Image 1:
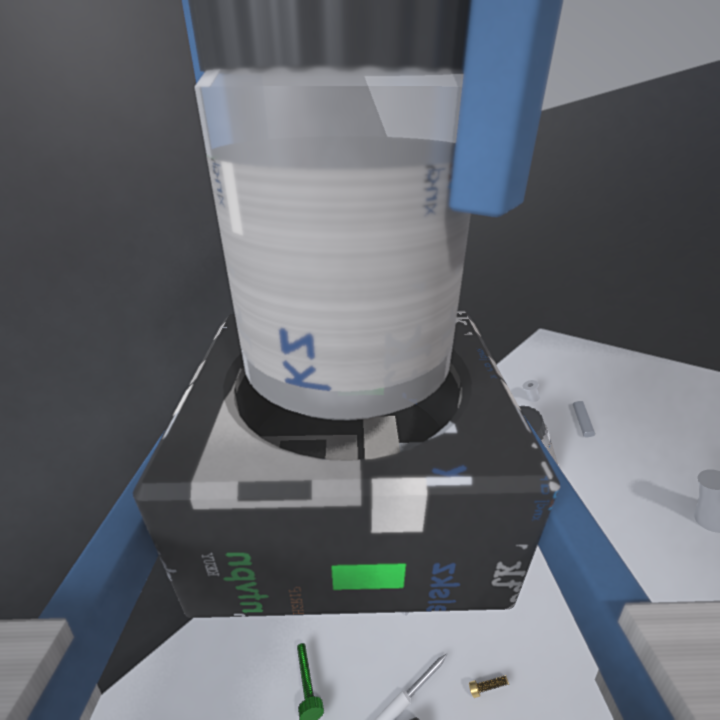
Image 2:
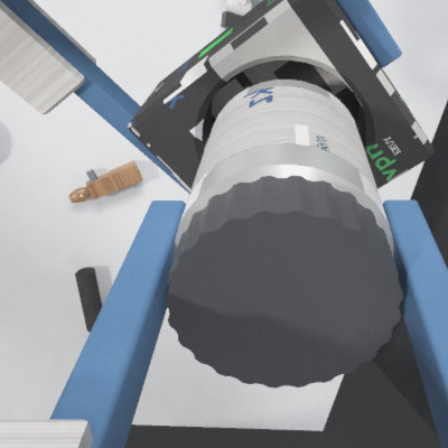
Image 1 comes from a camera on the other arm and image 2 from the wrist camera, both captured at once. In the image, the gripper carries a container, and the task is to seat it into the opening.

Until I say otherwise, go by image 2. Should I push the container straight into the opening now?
Yes. It's lined up and straight, so push it straight in.
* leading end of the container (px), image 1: (348, 359)
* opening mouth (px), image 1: (348, 371)
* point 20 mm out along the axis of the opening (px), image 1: (346, 294)
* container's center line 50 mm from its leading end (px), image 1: (343, 116)
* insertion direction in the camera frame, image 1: [0.00, 0.84, 0.54]
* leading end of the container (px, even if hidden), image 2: (285, 148)
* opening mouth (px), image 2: (285, 144)
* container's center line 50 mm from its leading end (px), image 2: (284, 248)
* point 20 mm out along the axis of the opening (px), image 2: (284, 174)
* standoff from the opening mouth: 3 mm
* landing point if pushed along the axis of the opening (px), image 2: (285, 144)
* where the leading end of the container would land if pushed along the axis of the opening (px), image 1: (348, 371)
